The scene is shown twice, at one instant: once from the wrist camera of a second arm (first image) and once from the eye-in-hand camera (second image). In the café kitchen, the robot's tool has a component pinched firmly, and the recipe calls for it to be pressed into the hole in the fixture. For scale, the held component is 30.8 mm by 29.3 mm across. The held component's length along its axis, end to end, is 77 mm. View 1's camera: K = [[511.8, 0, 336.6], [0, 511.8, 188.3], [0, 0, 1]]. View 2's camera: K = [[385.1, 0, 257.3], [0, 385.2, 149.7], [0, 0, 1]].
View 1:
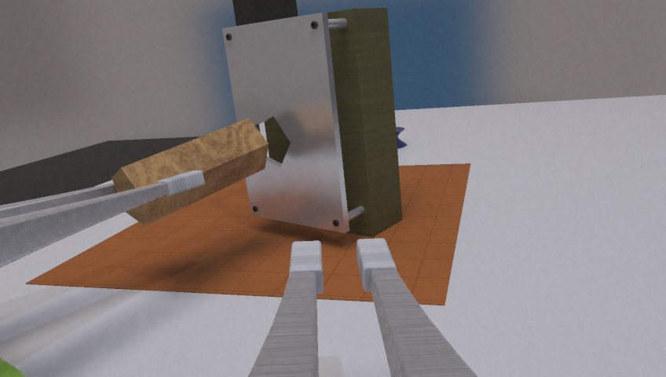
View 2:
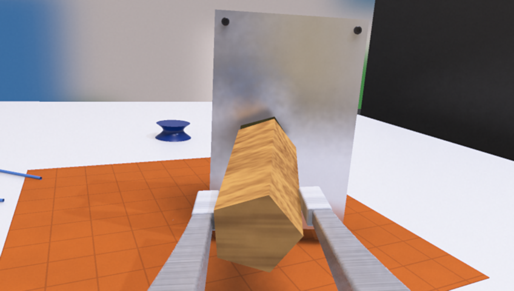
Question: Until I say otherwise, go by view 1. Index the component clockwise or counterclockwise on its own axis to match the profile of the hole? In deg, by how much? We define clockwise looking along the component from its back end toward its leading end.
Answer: clockwise, 5°
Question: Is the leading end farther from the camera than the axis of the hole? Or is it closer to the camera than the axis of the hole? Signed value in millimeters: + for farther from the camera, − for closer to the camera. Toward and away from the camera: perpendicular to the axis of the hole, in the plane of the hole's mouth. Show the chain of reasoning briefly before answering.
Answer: View 1: leading end at [252, 143], hole at [271, 141]
View 2: leading end at [264, 147], hole at [263, 143]
Let g be the gap along the axis, d the offset away from view 1's camera, and s the offset downward in view 1
s ≈ -1.8 mm
In view 1 it looks 10.9 mm out along the axis: 0.74 g + 0.67 d = 10.9
In view 2 it looks 0.1 mm across the axis (right is positive): -1.0 d - 0.08 s = 0.1
Solving: g = 14.7 mm, d = 0.0 mm
=> 0.0
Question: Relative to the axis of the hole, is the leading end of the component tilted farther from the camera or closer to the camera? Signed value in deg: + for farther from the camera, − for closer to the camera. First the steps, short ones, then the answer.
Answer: If it were straight, the component would be seen about 50° from end-on
It's seen about 58° from end-on
Its back end leans 58 - 50 = 8° farther from the camera, so its leading end points closer to the camera
=> -8
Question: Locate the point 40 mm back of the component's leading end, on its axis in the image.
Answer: [193, 169]
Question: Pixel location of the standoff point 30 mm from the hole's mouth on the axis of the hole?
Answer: [232, 152]
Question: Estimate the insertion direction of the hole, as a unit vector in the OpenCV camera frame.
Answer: [0.62, -0.27, 0.73]
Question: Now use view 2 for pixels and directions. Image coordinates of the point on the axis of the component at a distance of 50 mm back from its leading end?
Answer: [259, 195]
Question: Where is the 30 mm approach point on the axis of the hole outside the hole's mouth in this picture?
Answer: [267, 159]
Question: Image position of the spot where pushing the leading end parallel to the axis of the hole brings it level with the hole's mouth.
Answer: [262, 140]
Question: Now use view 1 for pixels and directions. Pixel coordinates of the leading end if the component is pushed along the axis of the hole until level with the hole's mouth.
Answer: [270, 138]
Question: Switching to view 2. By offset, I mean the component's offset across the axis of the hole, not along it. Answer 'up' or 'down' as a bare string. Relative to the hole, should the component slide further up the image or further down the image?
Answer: down
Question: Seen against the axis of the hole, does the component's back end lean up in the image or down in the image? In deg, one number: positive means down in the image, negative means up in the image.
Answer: 7
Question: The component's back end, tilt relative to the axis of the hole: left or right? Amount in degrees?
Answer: left, 6°
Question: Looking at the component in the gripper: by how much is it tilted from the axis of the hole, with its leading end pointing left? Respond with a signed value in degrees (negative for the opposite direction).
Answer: -6
